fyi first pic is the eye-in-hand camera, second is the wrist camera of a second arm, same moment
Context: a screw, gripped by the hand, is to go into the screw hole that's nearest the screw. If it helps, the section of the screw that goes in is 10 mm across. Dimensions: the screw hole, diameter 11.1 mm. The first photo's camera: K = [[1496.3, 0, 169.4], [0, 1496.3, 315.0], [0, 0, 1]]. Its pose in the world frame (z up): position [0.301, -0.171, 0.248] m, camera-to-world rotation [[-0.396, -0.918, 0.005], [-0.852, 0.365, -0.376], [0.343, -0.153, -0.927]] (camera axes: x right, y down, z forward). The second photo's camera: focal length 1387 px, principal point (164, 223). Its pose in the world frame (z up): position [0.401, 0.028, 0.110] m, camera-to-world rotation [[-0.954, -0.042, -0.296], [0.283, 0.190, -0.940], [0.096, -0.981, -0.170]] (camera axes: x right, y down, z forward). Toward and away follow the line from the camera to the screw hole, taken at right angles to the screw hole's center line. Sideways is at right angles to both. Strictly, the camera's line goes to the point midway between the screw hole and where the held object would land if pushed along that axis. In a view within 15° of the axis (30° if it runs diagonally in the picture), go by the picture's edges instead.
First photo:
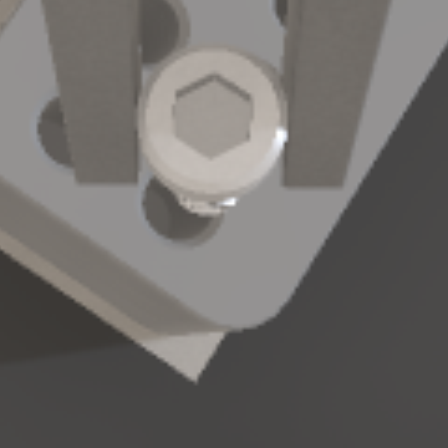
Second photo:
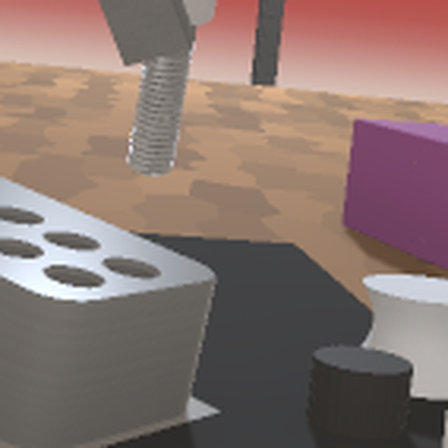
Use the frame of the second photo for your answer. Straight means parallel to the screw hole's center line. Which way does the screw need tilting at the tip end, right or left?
Left

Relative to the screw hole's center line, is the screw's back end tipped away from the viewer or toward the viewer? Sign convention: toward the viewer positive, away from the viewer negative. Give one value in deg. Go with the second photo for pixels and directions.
+16

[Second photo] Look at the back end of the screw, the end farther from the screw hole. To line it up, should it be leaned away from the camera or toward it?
Away

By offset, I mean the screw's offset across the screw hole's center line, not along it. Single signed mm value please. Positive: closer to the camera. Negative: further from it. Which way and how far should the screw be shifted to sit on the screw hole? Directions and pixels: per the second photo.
-3.6
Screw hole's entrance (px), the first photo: (181, 202)
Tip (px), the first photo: (206, 178)
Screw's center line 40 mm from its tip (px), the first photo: (211, 123)
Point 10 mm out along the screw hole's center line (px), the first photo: (201, 194)
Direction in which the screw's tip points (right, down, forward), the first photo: [0.01, 0.05, 1.00]
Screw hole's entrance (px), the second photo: (131, 267)
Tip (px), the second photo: (149, 165)
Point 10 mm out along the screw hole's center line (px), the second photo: (140, 225)
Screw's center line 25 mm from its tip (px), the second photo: (167, 60)
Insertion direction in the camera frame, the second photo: [-0.20, 0.95, 0.25]
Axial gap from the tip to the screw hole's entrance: 24.3 mm
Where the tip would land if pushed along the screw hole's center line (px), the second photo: (127, 271)
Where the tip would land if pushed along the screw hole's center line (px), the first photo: (157, 199)
